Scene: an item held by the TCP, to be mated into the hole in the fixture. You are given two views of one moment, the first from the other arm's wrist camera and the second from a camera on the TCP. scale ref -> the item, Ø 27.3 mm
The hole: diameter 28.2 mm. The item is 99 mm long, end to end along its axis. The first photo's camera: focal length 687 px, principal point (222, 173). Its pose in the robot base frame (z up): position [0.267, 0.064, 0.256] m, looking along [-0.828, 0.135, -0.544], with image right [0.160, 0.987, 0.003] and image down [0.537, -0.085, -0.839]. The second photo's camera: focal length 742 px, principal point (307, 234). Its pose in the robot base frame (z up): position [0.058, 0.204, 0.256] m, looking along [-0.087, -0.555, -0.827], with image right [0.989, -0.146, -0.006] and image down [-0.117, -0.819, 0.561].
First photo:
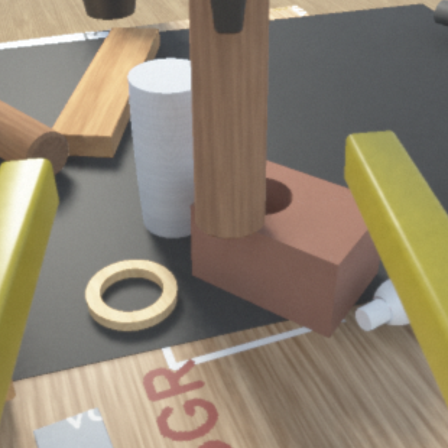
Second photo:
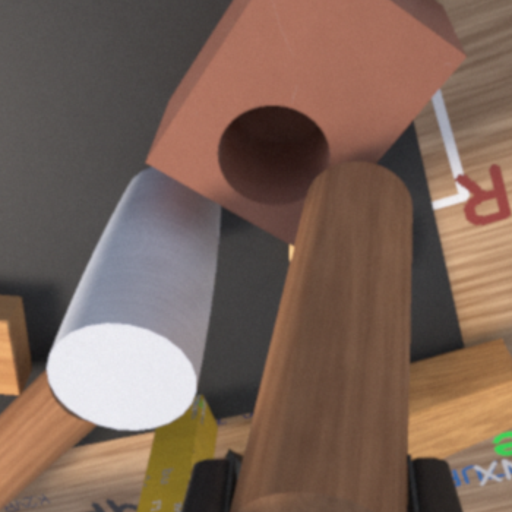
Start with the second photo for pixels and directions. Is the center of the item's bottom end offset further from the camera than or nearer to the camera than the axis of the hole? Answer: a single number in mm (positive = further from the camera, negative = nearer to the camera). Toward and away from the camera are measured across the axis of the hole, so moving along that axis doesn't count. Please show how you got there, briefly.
The second photo: tip at (358, 204), hole at (274, 157)
The first photo: tip at (230, 223), hole at (259, 195)
Let g be the gap along the axis, d the offset away from the second photo's camera, and s the offset to the right in the second photo
s ≈ 21.4 mm
In the second photo it looks 9.8 mm out along the axis: 0.48 g + 0.87 d - 0.11 s = 9.8
In the first photo it looks -11.6 mm out along the axis: 0.82 g - 0.05 d - 0.57 s = -11.6
Solving: g = 1.5 mm, d = 13.1 mm
=> 13.1

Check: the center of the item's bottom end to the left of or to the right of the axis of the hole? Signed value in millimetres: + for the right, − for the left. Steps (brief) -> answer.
Tip at (358, 204), hole at (274, 157)
Gap along the axis ≈ 1.5 mm
Pushed straight in, it lands at (358, 200)
Its miss has a component of 84.2 px to the right
Scale that way ≈ 3.93 px/mm
Offset = 84.2 / 3.93 = 21.4 mm
=> 21.4

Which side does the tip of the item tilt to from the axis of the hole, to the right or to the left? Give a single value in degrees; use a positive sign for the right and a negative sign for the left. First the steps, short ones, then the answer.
Tip at (358, 204)
50 mm back along its center line: (342, 335)
If it were straight, that would be at (371, 335)
The difference has a component of 29.6 px to the left
At about 4.96 px/mm, that's 29.6 / 4.96 = 6.0 mm
Its rear end leans asin(6.0 / 50) = 7° that way, so its tip points to the right
=> 7

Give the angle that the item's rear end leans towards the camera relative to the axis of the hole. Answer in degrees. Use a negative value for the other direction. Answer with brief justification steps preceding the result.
If it were straight, the item would be seen about 32° from end-on
It's seen about 32° from end-on
Its rear end leans 32 - 32 = 0°
=> 0
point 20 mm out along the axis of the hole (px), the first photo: (260, 154)
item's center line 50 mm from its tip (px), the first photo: (229, 103)
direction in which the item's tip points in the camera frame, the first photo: [0.01, 0.90, 0.44]
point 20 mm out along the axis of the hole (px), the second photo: (270, 199)
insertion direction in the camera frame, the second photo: [0.01, -0.56, 0.83]
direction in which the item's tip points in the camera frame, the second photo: [0.13, -0.57, 0.82]
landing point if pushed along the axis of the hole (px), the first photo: (230, 226)
